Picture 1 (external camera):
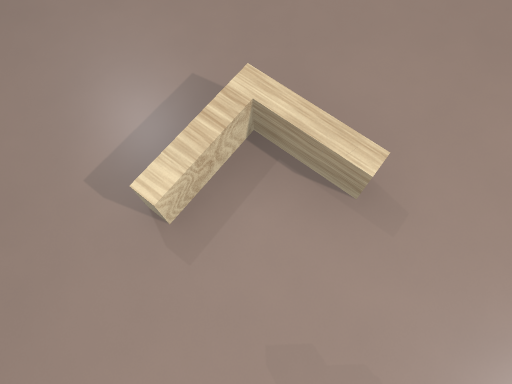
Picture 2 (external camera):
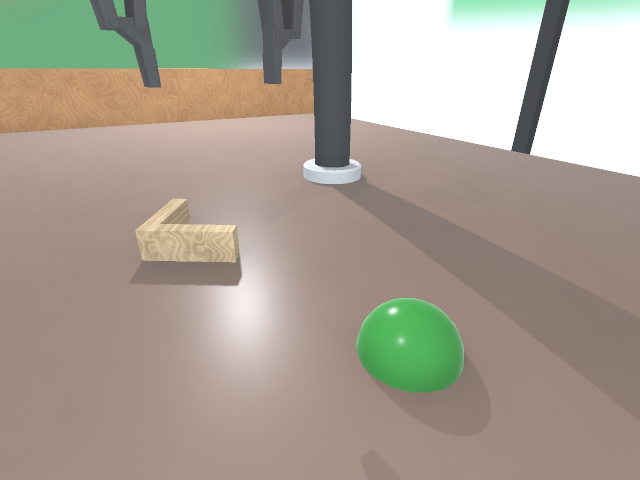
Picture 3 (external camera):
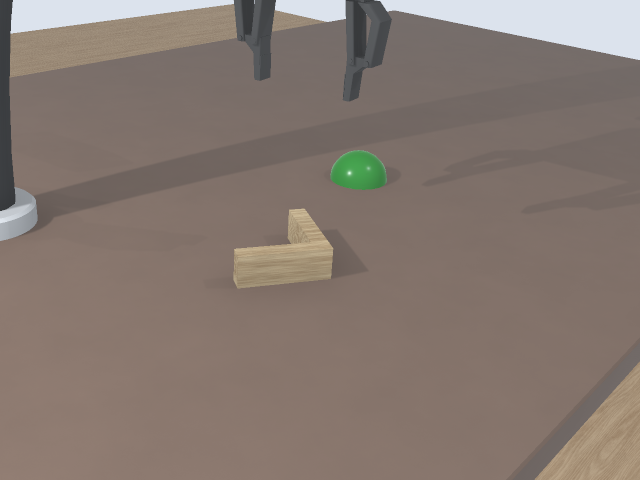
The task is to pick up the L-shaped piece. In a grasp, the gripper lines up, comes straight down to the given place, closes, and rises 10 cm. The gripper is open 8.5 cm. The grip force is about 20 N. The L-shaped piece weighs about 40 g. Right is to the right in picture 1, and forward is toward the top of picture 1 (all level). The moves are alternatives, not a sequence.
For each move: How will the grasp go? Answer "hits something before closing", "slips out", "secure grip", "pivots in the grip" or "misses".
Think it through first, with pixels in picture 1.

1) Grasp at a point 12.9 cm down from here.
Open fingertips: [154, 125] and [141, 297]
Their height above the table: 1.5 cm
Way in: clear.
The fingers overlap it by 1.5 cm from their tips.
They meet a corner or a slope.
That's too steep for friction to hold.
Answer: slips out

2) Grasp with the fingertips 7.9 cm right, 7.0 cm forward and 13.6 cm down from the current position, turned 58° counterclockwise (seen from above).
Open fingertips: [241, 58] and [378, 121]
Their height above the table: 0.8 cm
Way in: clear.
Between the pads: nothing. They close 0.9 cm to the side of it.
Answer: misses

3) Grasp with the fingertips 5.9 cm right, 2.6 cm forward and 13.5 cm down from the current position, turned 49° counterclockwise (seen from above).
Open fingertips: [209, 113] and [340, 208]
Their height above the table: 0.9 cm
Way in: clear.
The fingers overlap it by 2.0 cm from their tips.
Width at the pads: 1.4 cm
Once gripped, the pads press on it head-on.
Weight: about 40 g
Center of mass: [255, 142], 1.9 cm horizontally from the middle of where it's gripped
The pads can hold that.
Answer: secure grip

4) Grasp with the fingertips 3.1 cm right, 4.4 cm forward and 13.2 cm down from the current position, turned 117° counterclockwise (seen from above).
Open fingertips: [142, 162] and [287, 92]
Their height above the table: 1.1 cm
Way in: clear.
The fingers overlap it by 1.8 cm from their tips.
They meet a corner or a slope.
That's too steep for friction to hold.
Answer: slips out

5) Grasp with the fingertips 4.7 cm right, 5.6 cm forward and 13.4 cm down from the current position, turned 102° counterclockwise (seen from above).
Open fingertips: [171, 125] and [324, 90]
Their height above the table: 0.9 cm
Way in: clear.
The fingers overlap it by 2.0 cm from their tips.
They meet a corner or a slope.
That's too steep for friction to hold.
Answer: slips out

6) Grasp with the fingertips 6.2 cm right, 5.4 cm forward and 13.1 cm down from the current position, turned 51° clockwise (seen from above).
Open fingertips: [213, 155] and [333, 65]
Their height above the table: 1.3 cm
Way in: a finger hits the L-shaped piece at [198, 128].
Answer: hits something before closing

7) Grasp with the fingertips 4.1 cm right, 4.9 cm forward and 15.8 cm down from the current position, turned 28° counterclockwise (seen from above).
Open fingertips: [206, 90] and [276, 200]
Their height above the table: -1.5 cm
Way in: a finger hits the table at [191, 81].
Answer: hits something before closing

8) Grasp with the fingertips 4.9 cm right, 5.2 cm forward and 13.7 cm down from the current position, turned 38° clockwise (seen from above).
Open fingertips: [204, 176] and [295, 65]
Their height above the table: 0.6 cm
Way in: a finger hits the L-shaped piece at [183, 147].
Answer: hits something before closing
